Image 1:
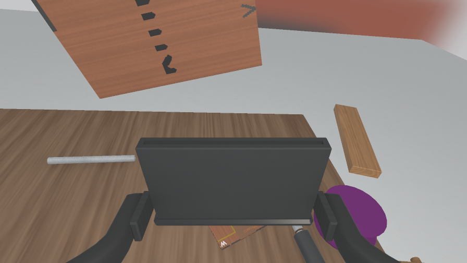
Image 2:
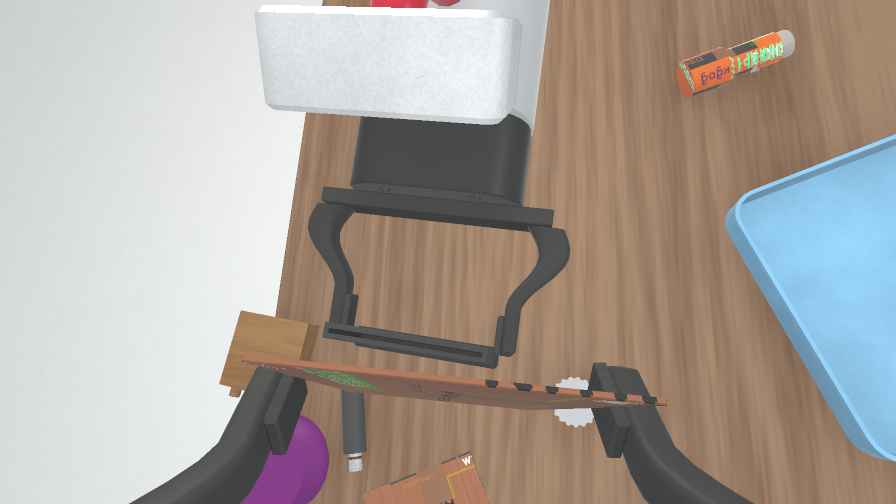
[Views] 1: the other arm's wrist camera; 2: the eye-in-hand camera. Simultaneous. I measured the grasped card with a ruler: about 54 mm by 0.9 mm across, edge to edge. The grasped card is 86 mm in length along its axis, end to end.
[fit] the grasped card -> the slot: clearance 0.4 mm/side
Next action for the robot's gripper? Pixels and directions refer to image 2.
Tilt the grasped card's tail end 11° left and 5° down in the image, pivoting on its tip. Roll it 4° clockwise, as seen from its tail end. Shift the grasped card 14.8 mm left and 17.6 mm up in the image. Then push it straight in.
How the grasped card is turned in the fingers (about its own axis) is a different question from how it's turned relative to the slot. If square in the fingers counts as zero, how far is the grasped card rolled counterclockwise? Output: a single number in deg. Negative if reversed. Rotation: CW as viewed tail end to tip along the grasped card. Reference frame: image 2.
-5
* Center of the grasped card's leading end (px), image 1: (179,82)
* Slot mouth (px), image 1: (233,142)
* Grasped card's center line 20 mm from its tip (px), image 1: (154,18)
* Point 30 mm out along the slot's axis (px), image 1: (233,42)
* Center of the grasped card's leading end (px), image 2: (438,399)
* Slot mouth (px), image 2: (402,342)
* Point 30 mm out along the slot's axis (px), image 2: (376,337)
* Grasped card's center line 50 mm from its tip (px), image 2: (444,392)
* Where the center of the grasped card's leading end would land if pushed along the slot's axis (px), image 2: (445,396)
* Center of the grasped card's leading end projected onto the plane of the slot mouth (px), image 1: (184,115)
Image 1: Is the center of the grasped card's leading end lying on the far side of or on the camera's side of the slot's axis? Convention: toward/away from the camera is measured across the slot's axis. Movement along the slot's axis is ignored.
Far side
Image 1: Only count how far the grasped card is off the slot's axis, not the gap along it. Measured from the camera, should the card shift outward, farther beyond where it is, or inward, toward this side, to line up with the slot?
Inward
